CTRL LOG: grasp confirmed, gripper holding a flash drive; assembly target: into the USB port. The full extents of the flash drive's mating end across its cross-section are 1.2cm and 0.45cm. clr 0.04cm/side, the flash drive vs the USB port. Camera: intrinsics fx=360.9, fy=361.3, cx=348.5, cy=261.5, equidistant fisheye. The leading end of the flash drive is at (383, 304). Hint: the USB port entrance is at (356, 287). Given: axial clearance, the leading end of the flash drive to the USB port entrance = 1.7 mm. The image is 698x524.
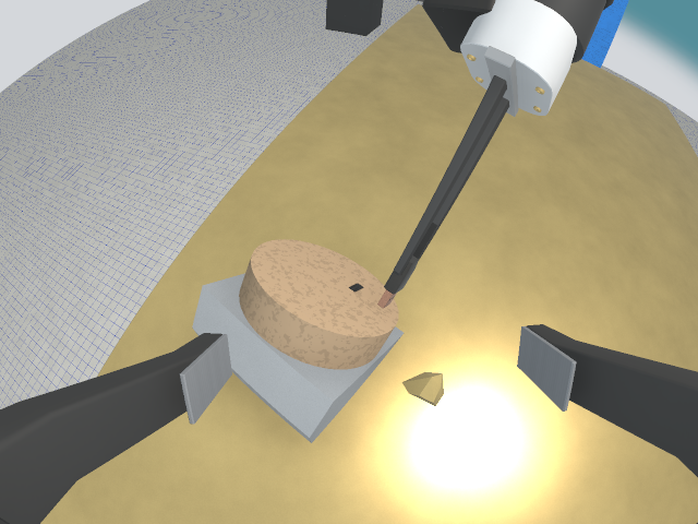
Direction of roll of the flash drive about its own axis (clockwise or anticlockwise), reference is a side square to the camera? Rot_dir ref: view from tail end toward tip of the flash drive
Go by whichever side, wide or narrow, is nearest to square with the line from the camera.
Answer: clockwise

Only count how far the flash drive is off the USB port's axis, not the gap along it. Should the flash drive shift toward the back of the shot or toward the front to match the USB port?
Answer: Toward the back
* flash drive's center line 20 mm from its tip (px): (400, 277)
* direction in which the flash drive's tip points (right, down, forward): [-0.44, 0.83, 0.35]
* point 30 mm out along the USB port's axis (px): (378, 246)
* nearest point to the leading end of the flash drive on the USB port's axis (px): (357, 285)
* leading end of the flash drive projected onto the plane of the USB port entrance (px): (382, 306)
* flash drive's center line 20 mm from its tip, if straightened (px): (399, 277)
